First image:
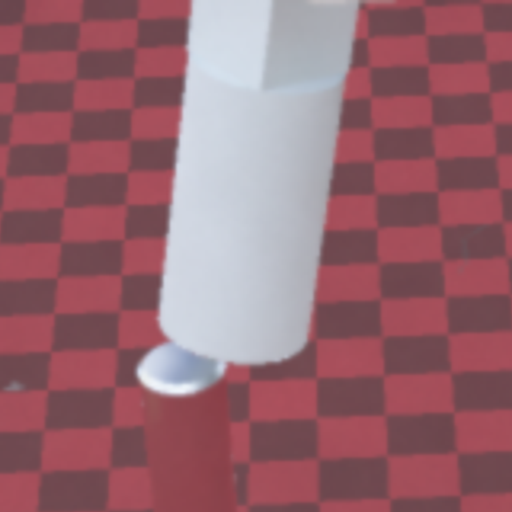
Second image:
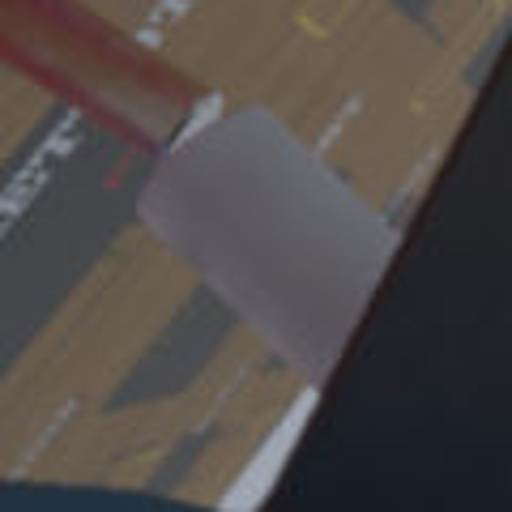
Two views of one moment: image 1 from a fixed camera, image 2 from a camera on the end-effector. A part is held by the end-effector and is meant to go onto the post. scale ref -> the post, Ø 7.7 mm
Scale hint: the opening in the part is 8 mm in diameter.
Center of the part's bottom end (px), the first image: (233, 329)
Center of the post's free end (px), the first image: (181, 362)
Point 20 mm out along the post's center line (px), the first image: (162, 164)
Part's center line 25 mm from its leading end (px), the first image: (268, 59)
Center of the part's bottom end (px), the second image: (204, 161)
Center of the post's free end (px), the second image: (194, 132)
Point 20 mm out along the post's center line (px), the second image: (391, 263)
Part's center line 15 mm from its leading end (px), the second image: (330, 284)
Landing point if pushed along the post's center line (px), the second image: (170, 139)
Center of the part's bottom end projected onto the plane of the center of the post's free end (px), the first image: (235, 360)
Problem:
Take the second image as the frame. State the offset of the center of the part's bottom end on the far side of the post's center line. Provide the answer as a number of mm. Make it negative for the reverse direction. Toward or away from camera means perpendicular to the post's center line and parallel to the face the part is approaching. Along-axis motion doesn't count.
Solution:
-4.5
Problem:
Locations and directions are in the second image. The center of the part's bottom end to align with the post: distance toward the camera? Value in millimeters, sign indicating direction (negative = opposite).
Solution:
-4.5
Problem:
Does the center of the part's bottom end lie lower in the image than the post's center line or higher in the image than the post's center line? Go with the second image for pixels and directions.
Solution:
Lower
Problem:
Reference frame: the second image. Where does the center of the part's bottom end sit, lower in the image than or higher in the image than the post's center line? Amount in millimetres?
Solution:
Lower, 1.5 mm
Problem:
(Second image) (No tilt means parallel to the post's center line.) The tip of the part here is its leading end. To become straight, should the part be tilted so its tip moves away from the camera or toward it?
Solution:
It should be tilted so its tip moves toward the camera.
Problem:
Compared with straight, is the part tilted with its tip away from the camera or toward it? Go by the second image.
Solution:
It's tilted with its tip away from the camera.
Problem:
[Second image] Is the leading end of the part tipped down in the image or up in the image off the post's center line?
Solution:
Up
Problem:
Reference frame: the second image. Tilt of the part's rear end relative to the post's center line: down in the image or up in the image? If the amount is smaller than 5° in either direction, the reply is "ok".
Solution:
Down
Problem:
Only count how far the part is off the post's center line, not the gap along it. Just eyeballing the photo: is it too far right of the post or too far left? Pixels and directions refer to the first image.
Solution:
It's too far right.
